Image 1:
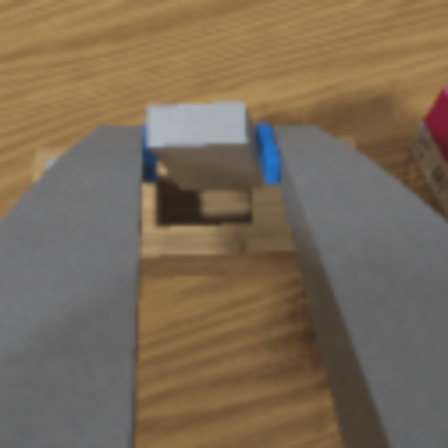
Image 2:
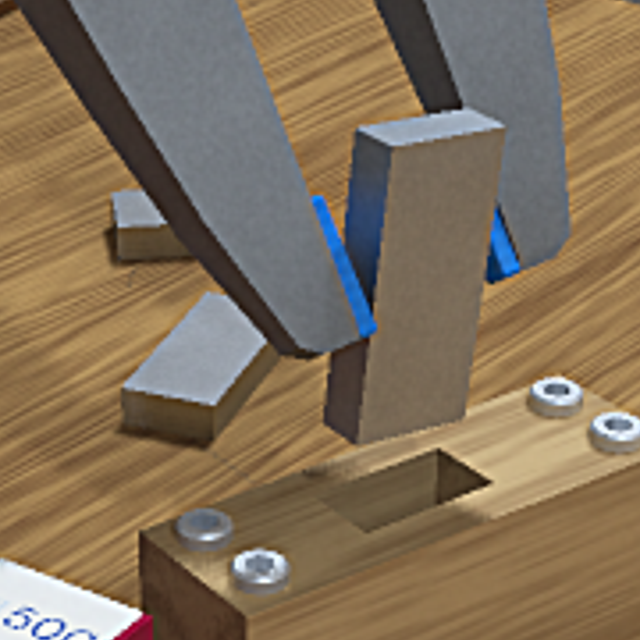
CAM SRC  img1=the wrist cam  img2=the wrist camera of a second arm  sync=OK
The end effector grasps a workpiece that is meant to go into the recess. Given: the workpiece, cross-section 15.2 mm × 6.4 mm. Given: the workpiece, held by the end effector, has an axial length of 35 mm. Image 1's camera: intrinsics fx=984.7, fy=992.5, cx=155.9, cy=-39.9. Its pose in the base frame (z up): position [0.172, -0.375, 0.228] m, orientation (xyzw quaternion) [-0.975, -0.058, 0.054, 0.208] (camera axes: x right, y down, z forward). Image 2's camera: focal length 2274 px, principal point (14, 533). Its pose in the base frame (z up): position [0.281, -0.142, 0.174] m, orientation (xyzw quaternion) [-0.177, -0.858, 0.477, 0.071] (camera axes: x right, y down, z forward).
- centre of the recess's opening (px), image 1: (203, 198)
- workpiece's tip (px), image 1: (222, 171)
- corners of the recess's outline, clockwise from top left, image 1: (154, 174), (250, 170), (253, 223), (155, 227)
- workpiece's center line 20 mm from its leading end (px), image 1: (208, 146)
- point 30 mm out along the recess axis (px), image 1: (196, 163)
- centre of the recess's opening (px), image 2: (403, 489)
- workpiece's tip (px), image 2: (393, 421)
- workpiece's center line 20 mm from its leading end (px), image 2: (414, 256)
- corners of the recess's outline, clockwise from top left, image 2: (311, 495), (438, 447), (494, 483), (366, 533)
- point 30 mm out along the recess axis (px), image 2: (415, 256)
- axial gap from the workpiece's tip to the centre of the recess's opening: 12 mm
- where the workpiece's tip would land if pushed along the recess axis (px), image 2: (389, 509)
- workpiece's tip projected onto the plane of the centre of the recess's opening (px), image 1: (223, 184)
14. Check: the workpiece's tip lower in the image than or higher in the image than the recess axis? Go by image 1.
higher
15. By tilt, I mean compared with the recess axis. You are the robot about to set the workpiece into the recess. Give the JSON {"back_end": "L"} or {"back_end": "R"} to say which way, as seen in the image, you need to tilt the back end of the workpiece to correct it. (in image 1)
{"back_end": "R"}
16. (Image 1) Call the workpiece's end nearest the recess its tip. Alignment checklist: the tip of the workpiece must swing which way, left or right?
left
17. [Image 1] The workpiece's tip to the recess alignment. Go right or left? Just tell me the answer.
left
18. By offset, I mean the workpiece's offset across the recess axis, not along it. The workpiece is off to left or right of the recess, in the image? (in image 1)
Right
